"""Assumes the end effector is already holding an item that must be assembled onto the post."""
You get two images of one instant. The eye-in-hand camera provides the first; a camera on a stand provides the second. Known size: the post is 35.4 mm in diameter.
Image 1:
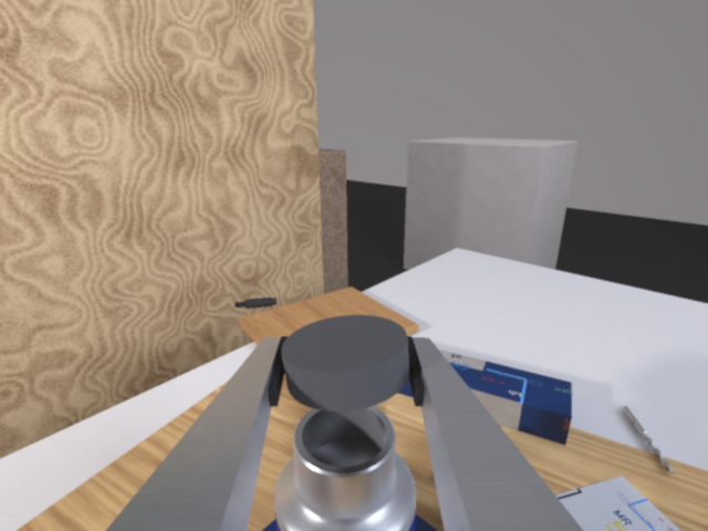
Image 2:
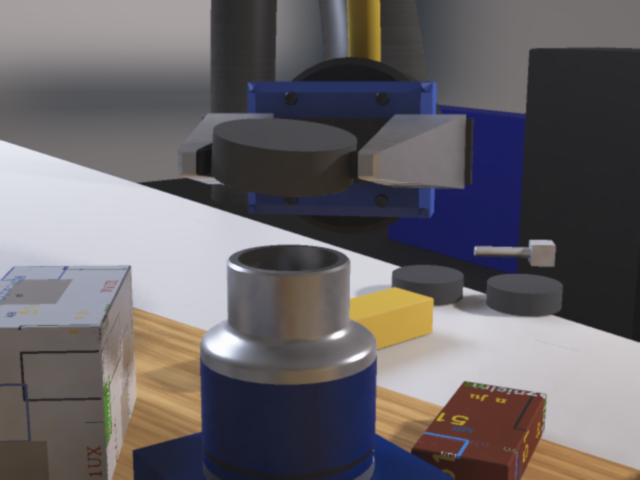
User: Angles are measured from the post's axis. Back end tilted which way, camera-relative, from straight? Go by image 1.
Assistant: Away from the camera.

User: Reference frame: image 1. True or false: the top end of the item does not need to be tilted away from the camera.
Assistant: True

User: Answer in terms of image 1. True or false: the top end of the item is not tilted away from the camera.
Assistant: False

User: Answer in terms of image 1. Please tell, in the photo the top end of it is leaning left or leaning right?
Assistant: left

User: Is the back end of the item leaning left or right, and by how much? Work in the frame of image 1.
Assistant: Left, 5.1°

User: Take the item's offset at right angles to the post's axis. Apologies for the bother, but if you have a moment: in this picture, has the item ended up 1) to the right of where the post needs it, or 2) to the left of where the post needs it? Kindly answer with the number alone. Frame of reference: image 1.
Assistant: 1
